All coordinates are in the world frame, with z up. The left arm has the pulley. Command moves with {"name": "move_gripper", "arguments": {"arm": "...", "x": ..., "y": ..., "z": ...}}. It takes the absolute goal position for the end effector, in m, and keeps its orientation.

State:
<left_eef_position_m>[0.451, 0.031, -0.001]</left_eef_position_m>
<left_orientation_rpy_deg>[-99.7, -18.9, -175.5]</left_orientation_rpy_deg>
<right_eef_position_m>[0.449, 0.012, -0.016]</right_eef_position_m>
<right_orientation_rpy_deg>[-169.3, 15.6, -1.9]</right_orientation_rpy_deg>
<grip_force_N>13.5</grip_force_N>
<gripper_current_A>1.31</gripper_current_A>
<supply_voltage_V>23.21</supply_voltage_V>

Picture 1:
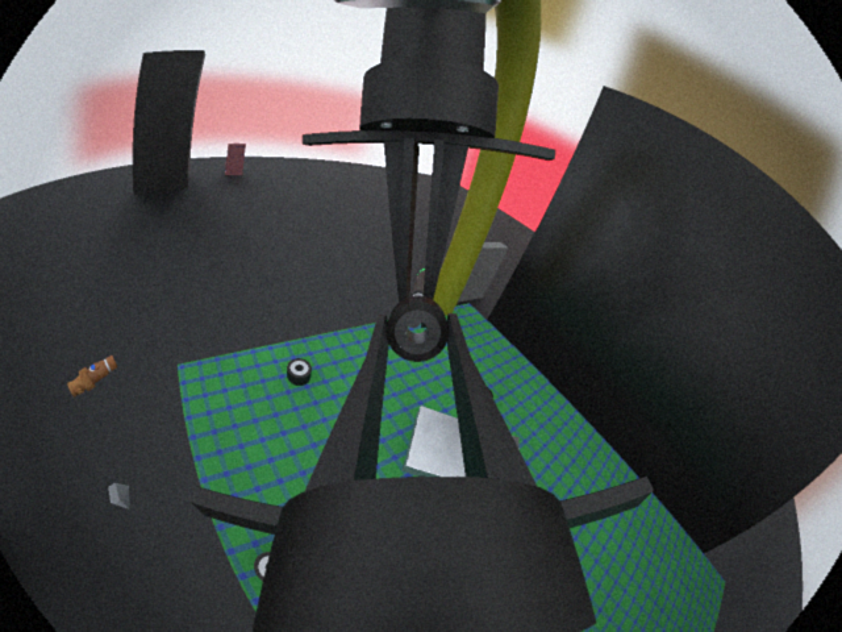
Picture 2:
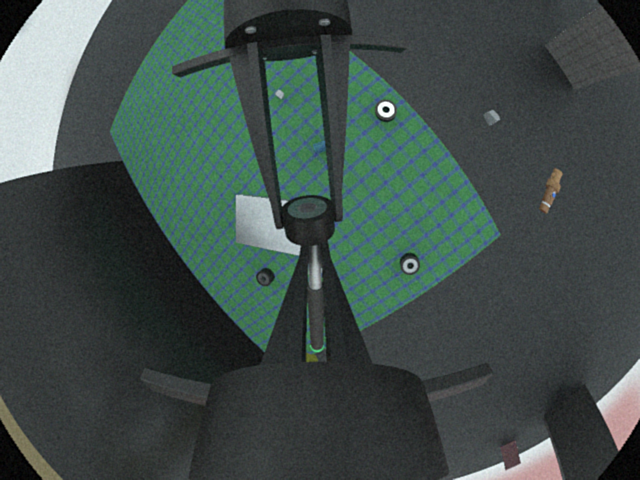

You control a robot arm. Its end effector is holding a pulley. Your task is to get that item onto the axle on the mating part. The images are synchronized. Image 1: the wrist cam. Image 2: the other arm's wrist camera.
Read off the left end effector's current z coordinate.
-0.001
